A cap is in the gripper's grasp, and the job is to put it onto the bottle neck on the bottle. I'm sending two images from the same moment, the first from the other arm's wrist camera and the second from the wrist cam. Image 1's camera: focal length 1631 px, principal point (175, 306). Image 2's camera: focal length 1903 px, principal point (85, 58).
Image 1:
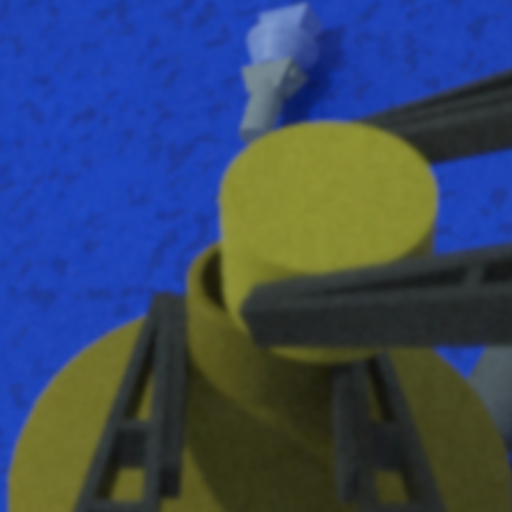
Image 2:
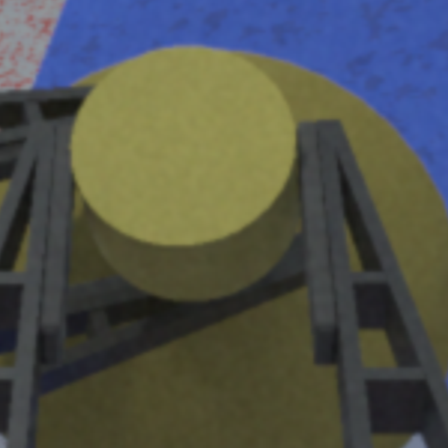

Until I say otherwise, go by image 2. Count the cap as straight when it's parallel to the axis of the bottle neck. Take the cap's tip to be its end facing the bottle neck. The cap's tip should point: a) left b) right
a

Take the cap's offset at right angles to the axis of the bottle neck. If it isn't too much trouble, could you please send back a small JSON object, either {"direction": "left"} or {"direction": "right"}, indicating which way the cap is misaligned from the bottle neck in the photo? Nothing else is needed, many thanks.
{"direction": "left"}

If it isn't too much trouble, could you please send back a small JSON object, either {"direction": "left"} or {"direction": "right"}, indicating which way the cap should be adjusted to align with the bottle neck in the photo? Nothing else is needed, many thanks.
{"direction": "right"}

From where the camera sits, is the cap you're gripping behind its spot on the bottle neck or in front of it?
In front

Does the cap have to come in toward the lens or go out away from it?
out

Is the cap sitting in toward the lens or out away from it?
in
